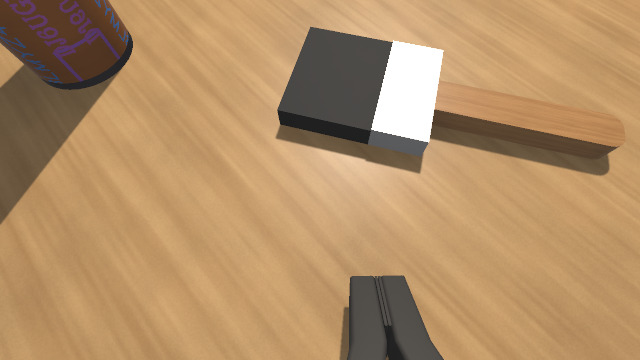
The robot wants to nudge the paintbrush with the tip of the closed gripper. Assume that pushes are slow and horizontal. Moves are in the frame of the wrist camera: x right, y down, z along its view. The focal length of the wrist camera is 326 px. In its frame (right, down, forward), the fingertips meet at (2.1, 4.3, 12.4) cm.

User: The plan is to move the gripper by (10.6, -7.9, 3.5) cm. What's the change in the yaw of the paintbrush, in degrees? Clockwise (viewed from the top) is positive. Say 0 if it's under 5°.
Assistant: -15
